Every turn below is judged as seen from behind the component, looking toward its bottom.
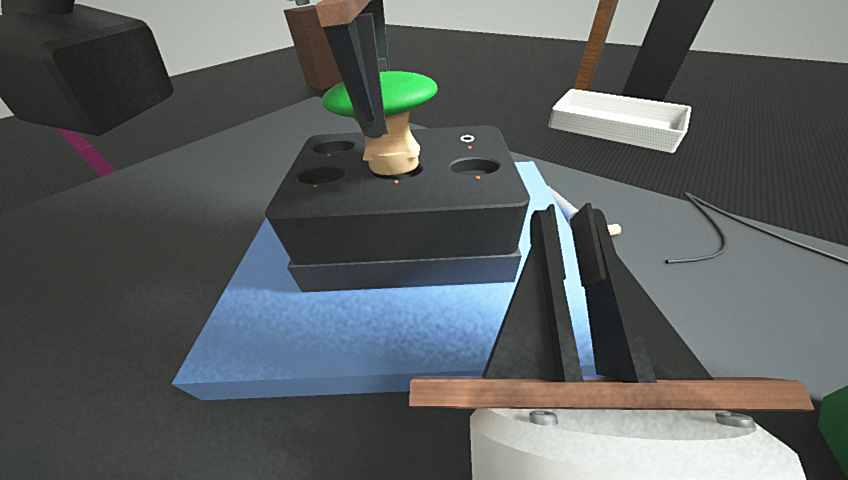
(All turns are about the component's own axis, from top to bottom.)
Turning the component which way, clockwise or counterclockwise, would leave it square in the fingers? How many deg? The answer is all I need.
counterclockwise, 5 degrees
